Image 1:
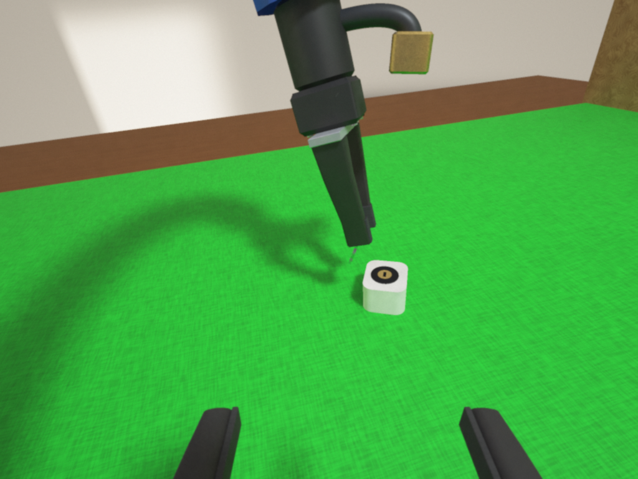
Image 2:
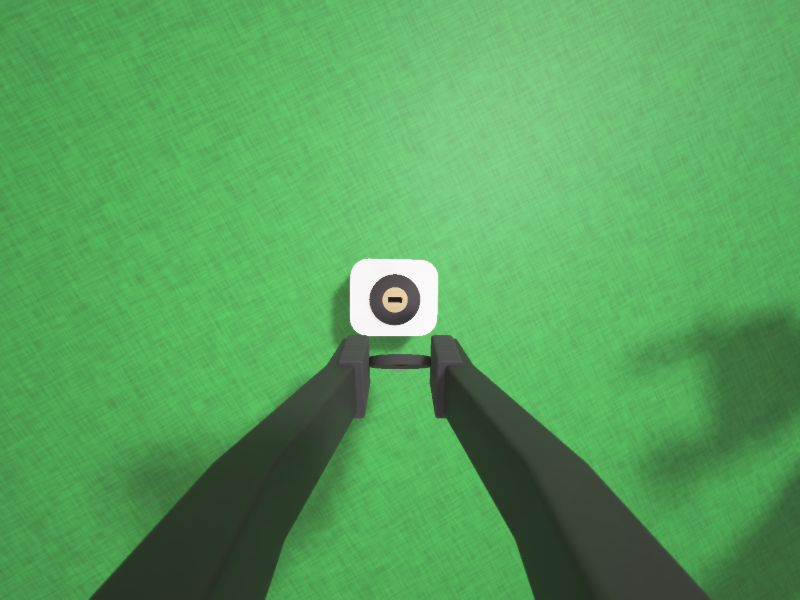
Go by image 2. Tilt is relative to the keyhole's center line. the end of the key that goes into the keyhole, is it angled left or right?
right

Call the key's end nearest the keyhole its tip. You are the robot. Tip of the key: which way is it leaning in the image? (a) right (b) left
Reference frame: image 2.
a

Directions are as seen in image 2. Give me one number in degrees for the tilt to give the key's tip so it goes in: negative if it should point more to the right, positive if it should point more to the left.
+6°

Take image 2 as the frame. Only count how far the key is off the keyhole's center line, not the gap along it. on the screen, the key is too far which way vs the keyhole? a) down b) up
a

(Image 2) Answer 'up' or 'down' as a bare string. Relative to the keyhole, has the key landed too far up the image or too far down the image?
down

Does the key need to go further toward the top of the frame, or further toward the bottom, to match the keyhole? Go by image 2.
Further toward the top

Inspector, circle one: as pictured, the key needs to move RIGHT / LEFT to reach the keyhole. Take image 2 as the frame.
Left

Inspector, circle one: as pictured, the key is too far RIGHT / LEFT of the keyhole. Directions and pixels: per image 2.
Right

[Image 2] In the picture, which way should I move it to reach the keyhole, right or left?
left

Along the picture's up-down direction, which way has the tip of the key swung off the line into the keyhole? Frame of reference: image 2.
Downward
